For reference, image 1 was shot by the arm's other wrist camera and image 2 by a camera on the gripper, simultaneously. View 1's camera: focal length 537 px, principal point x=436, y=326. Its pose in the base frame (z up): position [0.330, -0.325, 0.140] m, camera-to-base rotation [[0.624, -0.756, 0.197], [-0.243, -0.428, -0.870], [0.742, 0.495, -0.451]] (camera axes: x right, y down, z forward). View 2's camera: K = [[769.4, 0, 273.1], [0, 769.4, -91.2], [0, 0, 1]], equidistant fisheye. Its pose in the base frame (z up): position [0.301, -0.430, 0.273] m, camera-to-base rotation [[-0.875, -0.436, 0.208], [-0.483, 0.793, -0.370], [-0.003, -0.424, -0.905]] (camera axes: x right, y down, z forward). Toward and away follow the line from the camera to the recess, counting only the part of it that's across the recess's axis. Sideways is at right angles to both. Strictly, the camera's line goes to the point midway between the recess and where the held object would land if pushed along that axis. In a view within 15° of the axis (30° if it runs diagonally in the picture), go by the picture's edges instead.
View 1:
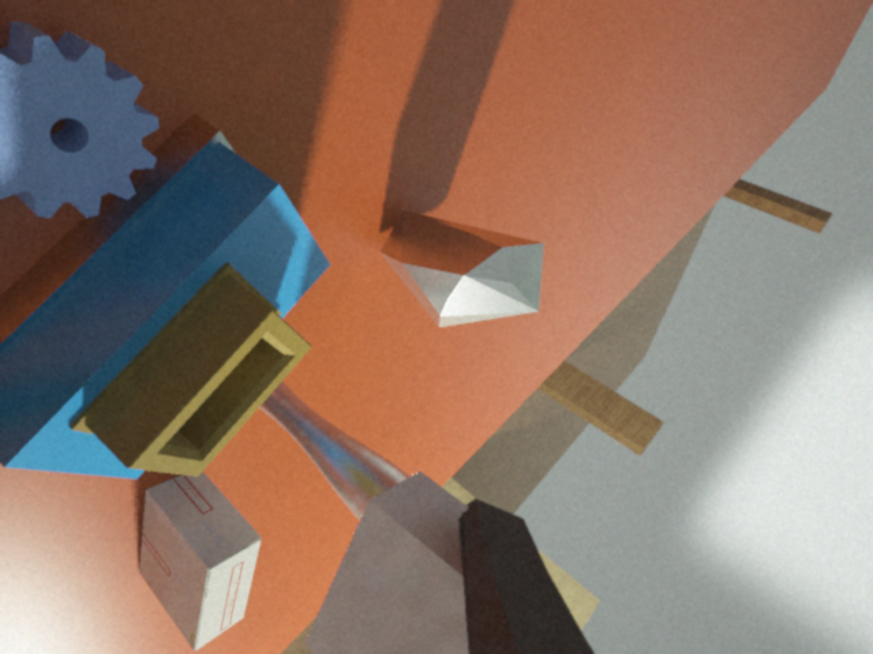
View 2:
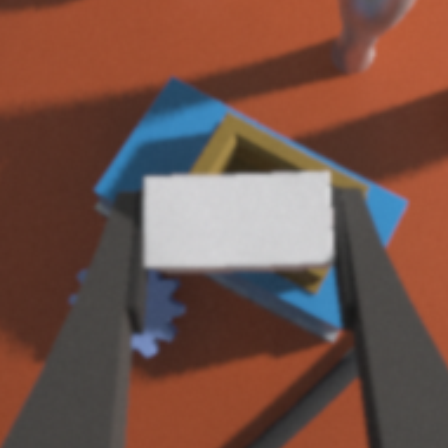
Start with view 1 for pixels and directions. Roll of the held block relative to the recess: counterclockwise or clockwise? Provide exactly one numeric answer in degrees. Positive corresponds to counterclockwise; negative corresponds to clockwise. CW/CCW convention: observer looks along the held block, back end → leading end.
31

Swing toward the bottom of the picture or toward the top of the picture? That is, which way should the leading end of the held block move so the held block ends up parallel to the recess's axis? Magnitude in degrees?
up, 1°

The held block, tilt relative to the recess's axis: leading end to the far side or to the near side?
far side

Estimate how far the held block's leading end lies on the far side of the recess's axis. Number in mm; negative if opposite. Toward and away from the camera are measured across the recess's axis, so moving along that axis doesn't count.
-25

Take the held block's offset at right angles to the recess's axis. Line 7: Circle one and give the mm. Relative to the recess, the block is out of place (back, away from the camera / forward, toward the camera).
Forward, toward the camera, 25 mm

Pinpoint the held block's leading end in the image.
x=363, y=554

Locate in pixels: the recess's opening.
x=233, y=399

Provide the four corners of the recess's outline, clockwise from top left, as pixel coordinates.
x=264, y=340, x=289, y=358, x=203, y=455, x=167, y=448

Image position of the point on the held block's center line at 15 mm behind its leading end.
x=424, y=607

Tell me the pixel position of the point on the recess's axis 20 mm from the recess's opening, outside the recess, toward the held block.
x=286, y=447

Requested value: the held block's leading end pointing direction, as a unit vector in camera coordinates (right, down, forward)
[-0.78, -0.47, 0.40]

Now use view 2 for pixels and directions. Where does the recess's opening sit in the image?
x=273, y=193

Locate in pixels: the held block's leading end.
x=246, y=232

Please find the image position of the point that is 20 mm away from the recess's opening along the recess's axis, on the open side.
x=280, y=175

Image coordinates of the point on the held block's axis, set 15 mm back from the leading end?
x=241, y=226

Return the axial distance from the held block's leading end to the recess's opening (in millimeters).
55 mm

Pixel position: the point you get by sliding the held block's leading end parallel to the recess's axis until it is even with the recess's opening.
x=234, y=268

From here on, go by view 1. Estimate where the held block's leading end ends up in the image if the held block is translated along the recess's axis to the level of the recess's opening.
x=177, y=381
